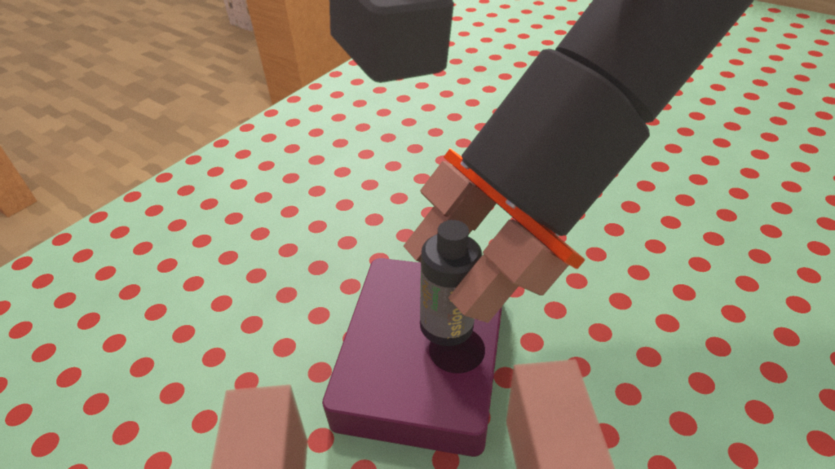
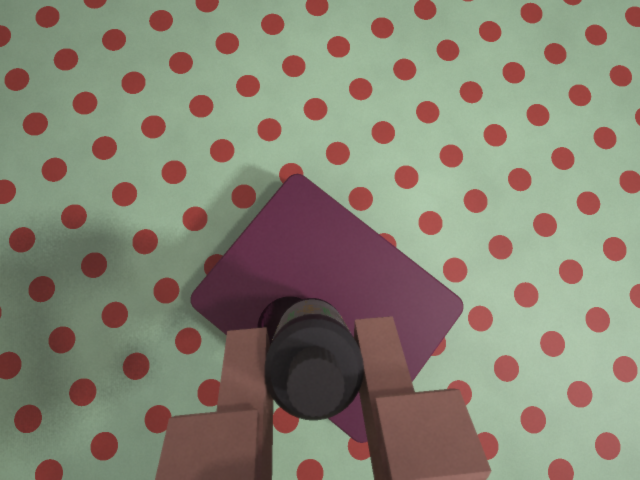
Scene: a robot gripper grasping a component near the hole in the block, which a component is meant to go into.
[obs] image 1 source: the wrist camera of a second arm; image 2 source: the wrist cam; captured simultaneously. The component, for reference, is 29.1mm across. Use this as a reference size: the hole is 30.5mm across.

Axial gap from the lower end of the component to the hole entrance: 8.3 mm
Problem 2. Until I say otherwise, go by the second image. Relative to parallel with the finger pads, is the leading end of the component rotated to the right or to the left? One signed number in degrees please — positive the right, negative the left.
0
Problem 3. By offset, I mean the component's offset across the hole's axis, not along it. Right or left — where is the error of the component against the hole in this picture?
Right
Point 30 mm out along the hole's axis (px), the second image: (284,339)
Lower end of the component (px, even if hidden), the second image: (311,329)
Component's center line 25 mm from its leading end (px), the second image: (312,343)
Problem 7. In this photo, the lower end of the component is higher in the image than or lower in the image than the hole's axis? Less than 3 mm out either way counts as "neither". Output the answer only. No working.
neither
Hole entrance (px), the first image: (457,349)
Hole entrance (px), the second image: (289,328)
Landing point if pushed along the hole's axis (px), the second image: (311,327)
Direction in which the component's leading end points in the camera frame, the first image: [-0.01, 0.75, 0.66]
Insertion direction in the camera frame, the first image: [0.04, 0.72, 0.69]
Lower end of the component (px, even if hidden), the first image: (446,326)
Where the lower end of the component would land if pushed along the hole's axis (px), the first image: (446,335)
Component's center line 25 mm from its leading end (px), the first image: (448,295)
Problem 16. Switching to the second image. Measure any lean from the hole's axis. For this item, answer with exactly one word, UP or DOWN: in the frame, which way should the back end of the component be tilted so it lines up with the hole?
UP
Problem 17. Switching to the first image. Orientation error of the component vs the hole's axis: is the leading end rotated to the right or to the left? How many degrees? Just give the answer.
3° left
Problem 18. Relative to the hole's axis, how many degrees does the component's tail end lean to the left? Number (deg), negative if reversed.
-3
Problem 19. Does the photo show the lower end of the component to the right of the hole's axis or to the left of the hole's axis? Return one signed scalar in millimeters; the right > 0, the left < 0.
-5.7
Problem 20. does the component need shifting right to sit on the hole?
yes
